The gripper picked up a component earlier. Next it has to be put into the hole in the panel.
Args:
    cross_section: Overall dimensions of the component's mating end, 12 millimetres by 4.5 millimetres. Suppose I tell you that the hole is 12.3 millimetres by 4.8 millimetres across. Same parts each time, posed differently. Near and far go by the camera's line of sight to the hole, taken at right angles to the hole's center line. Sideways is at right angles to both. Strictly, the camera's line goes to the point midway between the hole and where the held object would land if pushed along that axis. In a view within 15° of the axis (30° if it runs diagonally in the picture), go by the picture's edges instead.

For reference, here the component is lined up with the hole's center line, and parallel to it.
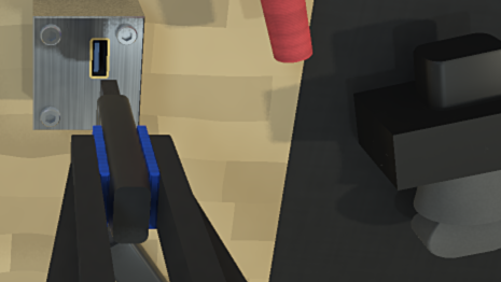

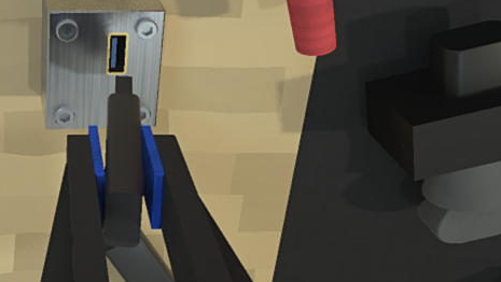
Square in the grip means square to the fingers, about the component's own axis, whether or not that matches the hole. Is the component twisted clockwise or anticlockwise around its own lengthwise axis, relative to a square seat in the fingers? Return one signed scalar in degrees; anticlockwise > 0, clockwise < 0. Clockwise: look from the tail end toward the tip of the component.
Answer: -0.1
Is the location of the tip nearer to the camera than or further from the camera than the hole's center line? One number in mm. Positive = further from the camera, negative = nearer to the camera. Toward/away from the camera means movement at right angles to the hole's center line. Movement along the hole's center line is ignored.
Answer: 3
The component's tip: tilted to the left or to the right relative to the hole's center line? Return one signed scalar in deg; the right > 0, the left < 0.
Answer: 9.9
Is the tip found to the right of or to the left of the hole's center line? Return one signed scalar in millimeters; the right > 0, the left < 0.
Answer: -3
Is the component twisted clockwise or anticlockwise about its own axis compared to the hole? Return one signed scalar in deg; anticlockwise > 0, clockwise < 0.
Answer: 0.7
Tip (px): (122, 95)

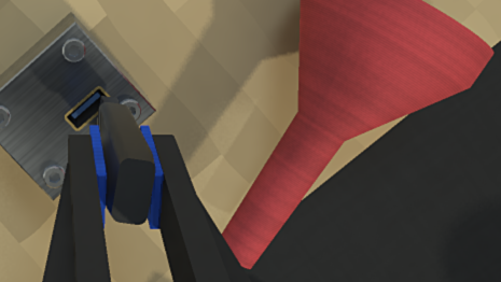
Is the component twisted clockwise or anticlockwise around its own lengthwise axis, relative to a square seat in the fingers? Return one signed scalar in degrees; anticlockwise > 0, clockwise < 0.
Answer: -8.6
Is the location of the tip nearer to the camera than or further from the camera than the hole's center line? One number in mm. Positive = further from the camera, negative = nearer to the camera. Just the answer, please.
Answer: 3
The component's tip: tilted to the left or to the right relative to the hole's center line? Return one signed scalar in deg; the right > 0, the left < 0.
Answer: -0.2
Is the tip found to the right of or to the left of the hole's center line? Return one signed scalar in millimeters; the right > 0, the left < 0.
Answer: 4
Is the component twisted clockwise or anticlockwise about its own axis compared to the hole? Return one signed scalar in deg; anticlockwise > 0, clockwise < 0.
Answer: 39.2
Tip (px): (105, 117)

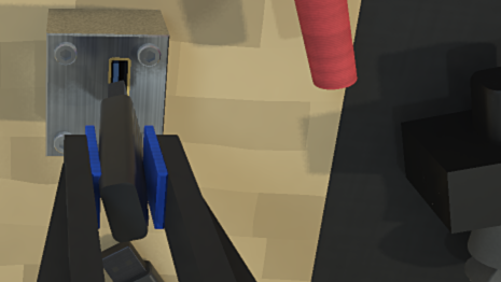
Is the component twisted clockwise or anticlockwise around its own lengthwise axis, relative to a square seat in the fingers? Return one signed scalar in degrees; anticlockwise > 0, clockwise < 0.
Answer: 16.1
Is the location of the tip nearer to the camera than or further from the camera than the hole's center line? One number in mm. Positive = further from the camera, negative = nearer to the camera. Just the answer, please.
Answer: 2
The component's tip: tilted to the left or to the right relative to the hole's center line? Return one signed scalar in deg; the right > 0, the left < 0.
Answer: 2.9
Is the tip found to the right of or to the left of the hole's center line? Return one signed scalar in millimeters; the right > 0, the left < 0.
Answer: 0
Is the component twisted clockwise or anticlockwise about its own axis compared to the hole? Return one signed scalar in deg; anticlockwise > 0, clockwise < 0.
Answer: 16.1
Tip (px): (120, 101)

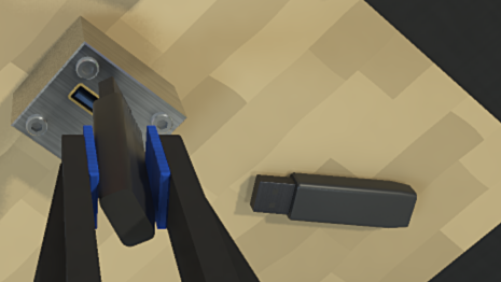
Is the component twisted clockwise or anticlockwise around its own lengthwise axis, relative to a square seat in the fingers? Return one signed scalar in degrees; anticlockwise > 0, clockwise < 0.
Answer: 27.9
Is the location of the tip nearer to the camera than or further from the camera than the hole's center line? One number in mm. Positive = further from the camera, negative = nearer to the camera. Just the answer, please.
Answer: -6
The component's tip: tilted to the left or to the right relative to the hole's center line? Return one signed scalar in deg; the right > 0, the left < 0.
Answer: 3.2
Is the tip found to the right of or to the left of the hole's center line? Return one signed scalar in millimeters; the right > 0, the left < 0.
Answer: 7
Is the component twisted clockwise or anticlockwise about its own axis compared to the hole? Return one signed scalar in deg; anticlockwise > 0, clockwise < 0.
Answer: -23.9
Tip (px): (114, 96)

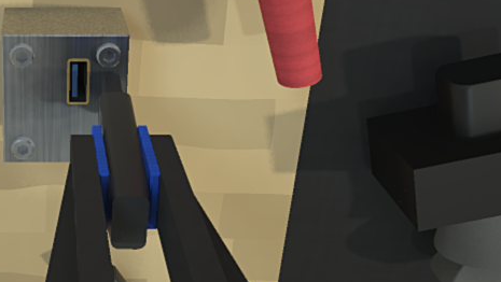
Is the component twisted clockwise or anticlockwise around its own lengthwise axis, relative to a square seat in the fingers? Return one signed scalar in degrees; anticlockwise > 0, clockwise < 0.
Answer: 0.0
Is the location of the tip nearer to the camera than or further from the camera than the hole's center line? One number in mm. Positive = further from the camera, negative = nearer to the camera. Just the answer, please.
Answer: 4
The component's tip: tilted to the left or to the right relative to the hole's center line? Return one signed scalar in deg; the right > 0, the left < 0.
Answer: 1.7
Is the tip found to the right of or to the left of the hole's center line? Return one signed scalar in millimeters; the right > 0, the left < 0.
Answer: 8
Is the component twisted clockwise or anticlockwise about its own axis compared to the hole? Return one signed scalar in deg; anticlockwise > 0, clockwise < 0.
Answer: 0.0
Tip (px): (110, 92)

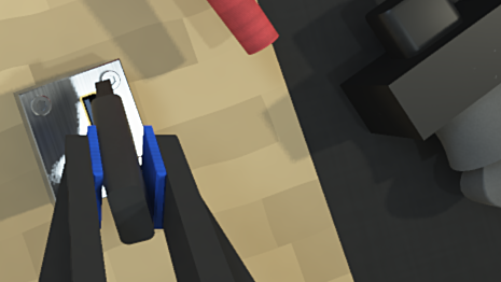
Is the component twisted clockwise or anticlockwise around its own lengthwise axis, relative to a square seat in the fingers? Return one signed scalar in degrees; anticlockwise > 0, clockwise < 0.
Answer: 16.9
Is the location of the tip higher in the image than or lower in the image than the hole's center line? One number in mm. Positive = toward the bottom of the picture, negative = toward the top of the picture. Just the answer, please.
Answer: -5
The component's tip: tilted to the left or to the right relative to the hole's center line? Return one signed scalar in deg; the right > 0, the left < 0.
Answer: 5.9
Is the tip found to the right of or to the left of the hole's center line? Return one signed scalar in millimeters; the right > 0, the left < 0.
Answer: -2
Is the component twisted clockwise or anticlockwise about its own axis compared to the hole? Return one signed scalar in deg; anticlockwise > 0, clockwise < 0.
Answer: -1.0
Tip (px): (107, 99)

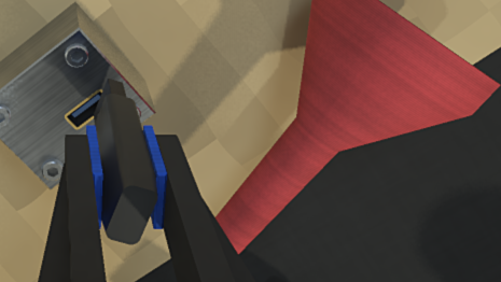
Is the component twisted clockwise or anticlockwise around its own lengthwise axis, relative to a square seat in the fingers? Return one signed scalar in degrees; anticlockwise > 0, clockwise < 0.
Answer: -17.7
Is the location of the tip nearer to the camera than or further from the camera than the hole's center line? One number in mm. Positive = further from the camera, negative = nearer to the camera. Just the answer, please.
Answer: -4
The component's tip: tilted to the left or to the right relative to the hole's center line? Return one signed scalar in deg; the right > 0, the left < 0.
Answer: 0.0
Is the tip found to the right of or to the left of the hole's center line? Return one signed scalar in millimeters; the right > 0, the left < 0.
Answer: 6
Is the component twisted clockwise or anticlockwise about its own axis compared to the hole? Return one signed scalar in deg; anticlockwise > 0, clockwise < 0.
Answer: 31.7
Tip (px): (108, 99)
